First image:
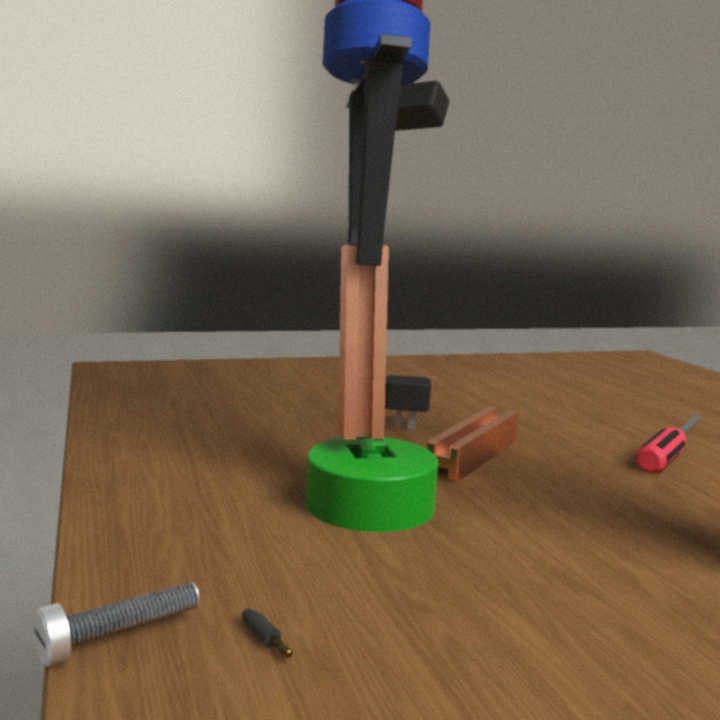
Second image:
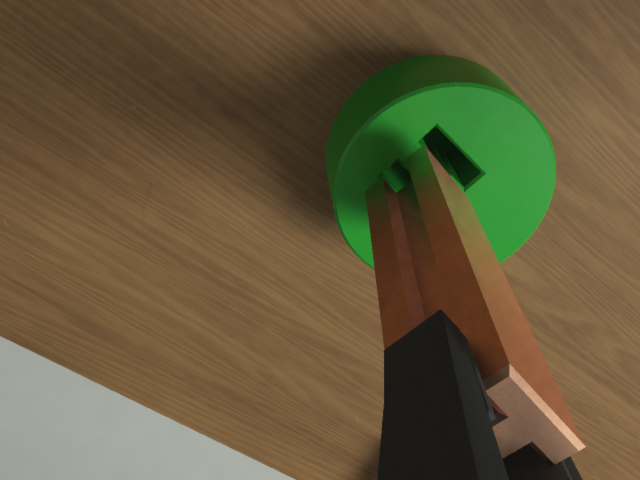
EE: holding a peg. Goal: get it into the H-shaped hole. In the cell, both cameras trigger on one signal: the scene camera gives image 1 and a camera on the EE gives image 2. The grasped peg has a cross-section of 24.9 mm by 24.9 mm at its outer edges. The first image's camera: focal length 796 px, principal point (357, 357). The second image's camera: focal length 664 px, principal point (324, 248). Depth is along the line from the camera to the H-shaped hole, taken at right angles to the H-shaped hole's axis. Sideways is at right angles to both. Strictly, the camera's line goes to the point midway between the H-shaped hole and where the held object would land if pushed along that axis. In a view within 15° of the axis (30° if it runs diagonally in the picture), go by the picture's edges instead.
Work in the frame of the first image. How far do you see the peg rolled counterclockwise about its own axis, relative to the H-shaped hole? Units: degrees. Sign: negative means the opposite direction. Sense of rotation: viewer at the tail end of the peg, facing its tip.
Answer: -4
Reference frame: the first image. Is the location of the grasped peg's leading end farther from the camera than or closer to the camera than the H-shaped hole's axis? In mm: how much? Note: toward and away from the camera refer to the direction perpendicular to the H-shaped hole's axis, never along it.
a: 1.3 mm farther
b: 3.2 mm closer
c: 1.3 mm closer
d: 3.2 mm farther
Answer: a
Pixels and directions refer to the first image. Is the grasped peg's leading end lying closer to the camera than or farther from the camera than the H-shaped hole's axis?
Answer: farther
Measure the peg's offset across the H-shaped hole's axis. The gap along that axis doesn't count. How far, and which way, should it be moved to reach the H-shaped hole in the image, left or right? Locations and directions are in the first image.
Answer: 7.1 mm right
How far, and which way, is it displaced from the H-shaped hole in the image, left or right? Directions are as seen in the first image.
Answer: 7.1 mm left
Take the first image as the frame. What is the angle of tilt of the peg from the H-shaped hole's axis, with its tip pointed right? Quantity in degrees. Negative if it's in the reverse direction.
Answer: 2
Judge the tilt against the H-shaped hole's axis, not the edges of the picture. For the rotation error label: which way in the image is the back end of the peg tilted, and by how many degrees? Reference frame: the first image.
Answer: Left, 2°
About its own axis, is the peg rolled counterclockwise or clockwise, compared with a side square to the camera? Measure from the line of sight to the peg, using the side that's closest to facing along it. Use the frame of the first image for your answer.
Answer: counterclockwise
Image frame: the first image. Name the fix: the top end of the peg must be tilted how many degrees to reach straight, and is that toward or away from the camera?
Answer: 7 degrees toward the camera
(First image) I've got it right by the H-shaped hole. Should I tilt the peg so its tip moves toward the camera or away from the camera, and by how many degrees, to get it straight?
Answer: Tip away from the camera, 7°
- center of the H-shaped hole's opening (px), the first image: (371, 450)
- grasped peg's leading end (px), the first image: (360, 437)
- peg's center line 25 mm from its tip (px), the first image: (361, 397)
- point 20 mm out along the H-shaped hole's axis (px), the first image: (372, 419)
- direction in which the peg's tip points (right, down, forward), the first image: [-0.02, 1.00, 0.09]
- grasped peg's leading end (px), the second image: (416, 192)
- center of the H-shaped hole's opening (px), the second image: (431, 175)
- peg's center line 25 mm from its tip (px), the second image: (425, 224)
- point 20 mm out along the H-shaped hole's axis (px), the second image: (444, 202)
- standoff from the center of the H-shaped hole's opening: 7.9 mm
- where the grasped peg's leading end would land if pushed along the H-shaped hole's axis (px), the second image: (411, 182)
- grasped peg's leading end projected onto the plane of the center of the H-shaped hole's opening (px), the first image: (359, 449)
